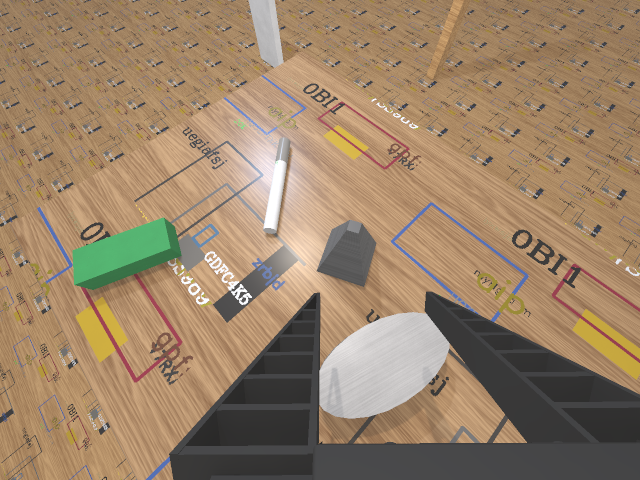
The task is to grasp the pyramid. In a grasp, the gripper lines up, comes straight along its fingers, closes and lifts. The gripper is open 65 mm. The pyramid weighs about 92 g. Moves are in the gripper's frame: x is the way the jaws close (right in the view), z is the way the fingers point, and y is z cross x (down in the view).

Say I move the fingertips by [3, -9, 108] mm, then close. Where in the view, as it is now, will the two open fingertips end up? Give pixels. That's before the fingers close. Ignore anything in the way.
[324, 248] and [387, 247]

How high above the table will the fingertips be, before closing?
38 mm

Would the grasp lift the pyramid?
Yes

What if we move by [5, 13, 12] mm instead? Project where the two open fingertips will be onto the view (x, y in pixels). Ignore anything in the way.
[327, 313] and [423, 312]

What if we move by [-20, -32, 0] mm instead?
[285, 253] and [394, 251]

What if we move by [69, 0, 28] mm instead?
[415, 284] and [505, 283]

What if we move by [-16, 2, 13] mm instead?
[297, 296] and [393, 295]

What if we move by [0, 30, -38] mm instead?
[320, 391] and [451, 390]

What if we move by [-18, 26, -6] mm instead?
[291, 345] and [396, 344]

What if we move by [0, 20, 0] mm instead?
[320, 331] and [423, 330]

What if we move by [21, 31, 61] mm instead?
[345, 304] and [419, 303]
